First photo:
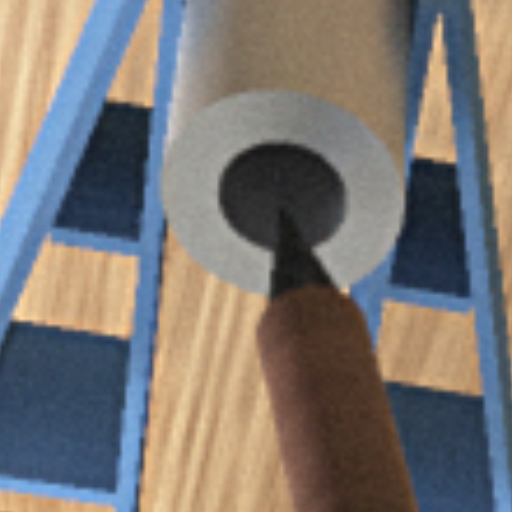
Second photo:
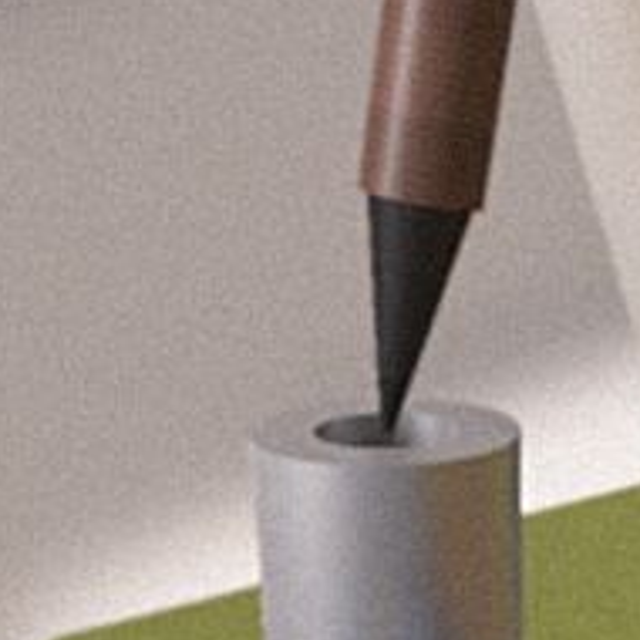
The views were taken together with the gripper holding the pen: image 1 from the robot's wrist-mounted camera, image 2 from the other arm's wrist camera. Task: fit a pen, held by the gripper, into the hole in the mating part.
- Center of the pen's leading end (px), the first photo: [283, 215]
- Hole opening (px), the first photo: [283, 198]
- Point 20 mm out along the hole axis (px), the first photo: [268, 370]
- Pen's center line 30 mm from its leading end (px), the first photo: [346, 473]
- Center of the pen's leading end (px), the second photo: [386, 432]
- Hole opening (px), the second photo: [386, 429]
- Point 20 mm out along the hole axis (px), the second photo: [371, 105]
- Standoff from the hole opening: 0 mm
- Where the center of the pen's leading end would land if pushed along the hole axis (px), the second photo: [387, 434]
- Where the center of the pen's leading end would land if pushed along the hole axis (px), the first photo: [283, 213]
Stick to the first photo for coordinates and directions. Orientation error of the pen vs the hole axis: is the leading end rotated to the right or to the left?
Left
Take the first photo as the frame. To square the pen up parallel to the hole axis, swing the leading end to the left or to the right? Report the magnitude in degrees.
Right, 10 degrees
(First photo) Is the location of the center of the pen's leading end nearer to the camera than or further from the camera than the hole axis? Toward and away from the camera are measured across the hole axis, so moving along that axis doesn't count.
Further
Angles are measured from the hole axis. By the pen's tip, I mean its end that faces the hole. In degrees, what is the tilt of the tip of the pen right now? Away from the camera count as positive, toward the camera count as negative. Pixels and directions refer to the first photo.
+3°
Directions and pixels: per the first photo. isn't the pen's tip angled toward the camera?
no
